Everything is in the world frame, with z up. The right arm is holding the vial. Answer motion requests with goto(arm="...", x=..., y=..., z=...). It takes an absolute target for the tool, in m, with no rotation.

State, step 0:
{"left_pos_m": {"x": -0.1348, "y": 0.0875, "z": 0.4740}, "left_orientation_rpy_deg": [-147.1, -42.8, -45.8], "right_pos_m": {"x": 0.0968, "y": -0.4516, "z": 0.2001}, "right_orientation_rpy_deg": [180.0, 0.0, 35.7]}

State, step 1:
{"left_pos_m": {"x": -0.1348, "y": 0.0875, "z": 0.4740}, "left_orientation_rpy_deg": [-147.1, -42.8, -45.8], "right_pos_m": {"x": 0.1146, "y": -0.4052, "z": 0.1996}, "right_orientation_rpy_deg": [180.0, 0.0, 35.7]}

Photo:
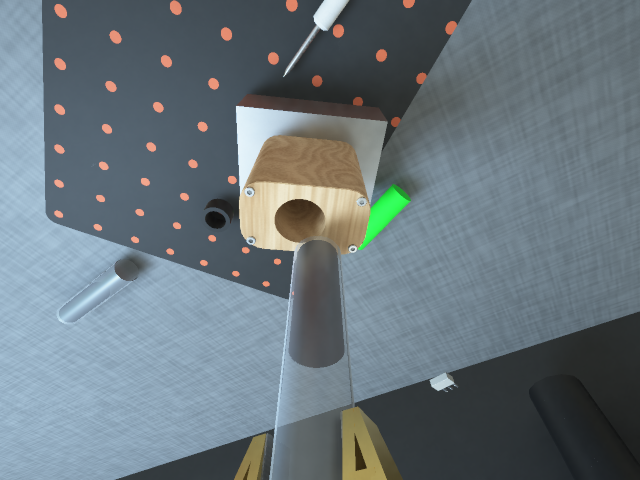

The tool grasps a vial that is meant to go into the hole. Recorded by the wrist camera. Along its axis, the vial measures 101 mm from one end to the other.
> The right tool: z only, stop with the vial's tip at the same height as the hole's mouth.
goto(arm="right", x=0.1146, y=-0.4052, z=0.1909)
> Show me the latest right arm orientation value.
[180.0, 0.0, 35.7]
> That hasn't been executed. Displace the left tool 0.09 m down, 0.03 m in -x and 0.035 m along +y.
goto(arm="left", x=-0.1648, y=0.1225, z=0.3840)
